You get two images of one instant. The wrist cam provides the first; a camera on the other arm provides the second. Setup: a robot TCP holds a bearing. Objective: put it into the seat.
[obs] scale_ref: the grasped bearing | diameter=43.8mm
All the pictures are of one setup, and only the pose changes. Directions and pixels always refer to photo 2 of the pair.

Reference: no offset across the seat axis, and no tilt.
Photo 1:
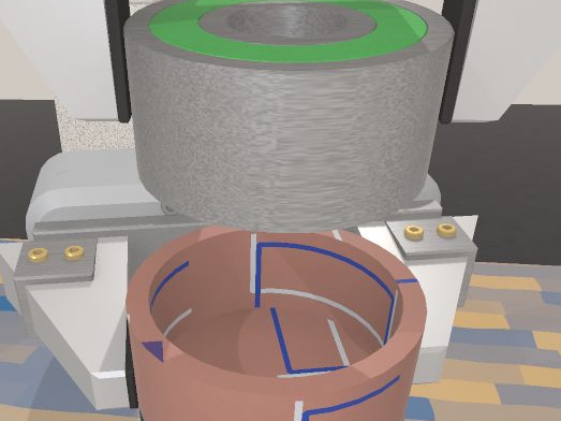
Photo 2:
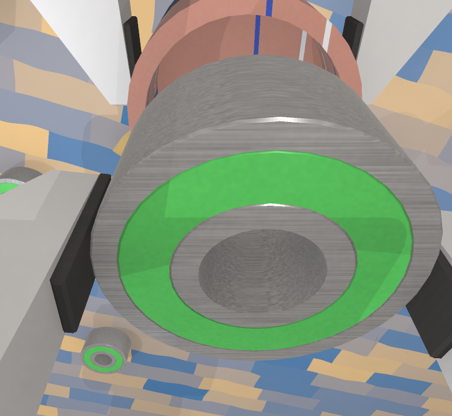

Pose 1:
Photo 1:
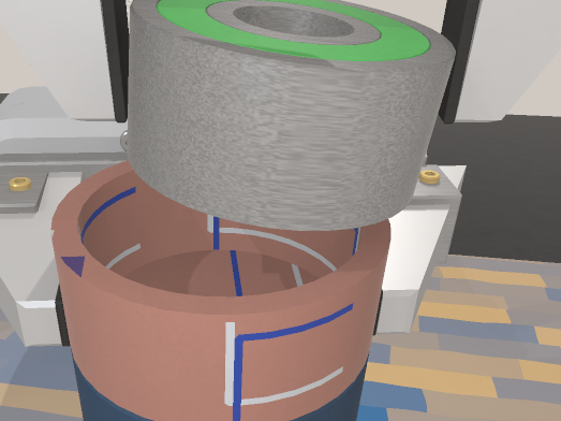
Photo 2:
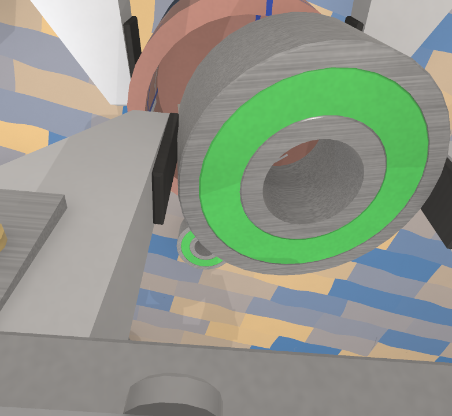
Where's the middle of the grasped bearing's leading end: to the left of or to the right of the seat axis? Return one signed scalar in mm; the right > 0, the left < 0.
8
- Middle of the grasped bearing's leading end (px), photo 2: [283, 131]
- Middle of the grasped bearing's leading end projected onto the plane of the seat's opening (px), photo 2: [278, 115]
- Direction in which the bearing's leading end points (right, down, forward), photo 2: [-0.10, -0.61, 0.79]

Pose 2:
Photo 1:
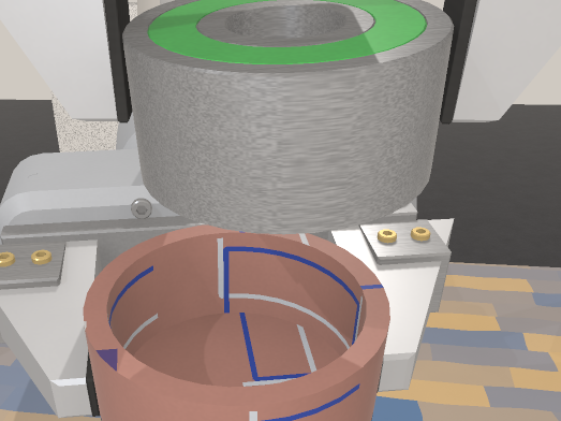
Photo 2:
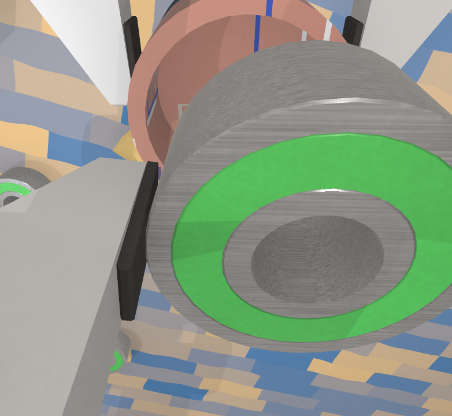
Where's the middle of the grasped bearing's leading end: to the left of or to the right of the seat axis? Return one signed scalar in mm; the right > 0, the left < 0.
8
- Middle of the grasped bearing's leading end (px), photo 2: [295, 176]
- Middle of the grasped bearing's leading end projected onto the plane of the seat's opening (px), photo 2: [277, 117]
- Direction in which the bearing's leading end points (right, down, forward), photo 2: [0.04, -0.63, 0.78]

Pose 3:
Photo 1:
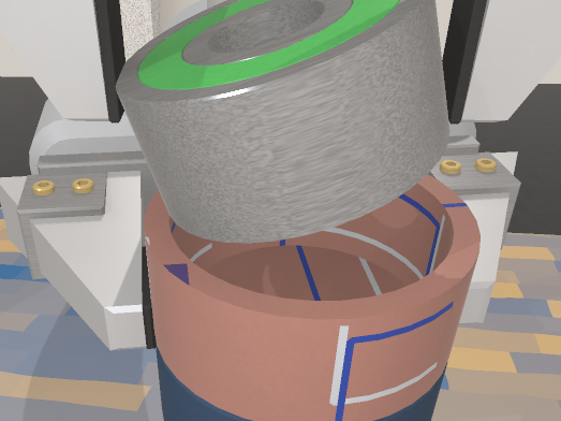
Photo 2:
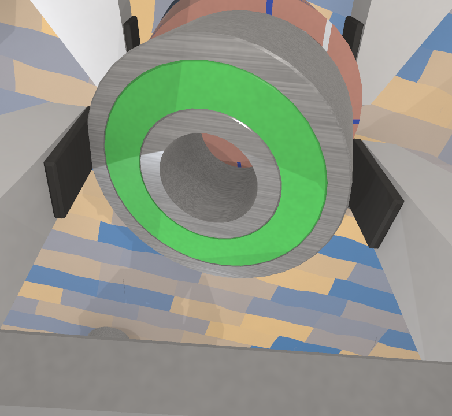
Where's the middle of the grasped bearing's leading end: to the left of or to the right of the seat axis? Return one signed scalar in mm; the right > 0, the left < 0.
-1
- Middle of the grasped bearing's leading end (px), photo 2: [238, 131]
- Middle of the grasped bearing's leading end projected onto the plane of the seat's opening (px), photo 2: [237, 113]
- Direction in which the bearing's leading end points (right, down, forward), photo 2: [0.30, -0.57, 0.77]

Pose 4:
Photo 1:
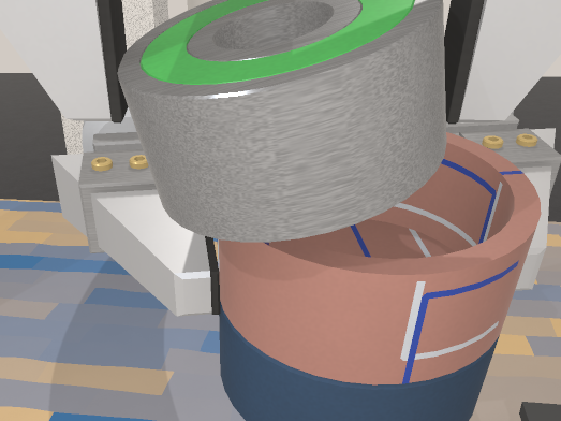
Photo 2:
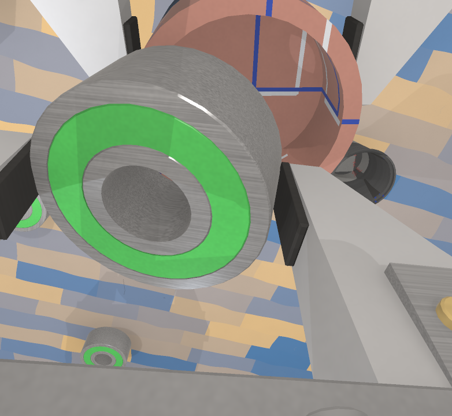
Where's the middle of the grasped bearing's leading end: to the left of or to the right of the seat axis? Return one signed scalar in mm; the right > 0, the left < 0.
-14
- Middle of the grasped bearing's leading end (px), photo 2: [180, 152]
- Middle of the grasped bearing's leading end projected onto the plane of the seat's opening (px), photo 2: [183, 137]
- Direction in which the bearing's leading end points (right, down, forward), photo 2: [0.22, -0.60, 0.77]

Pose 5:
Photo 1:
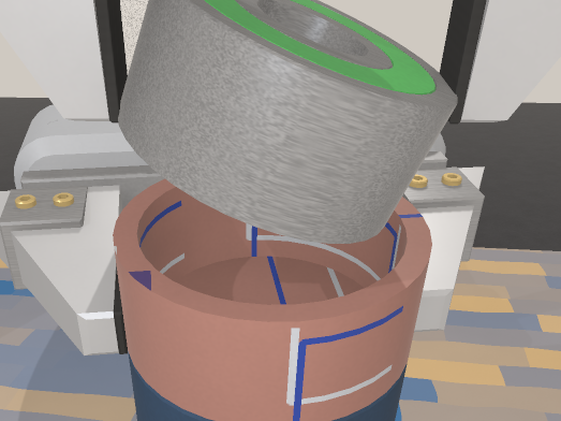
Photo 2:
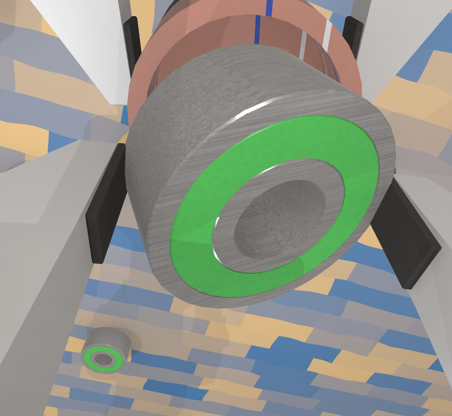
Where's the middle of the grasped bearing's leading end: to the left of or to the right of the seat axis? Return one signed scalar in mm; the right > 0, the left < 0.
-3
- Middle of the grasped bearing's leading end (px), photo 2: [233, 158]
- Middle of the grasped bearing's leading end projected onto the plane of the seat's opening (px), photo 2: [231, 130]
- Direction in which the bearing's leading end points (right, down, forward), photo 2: [-0.36, -0.61, 0.70]
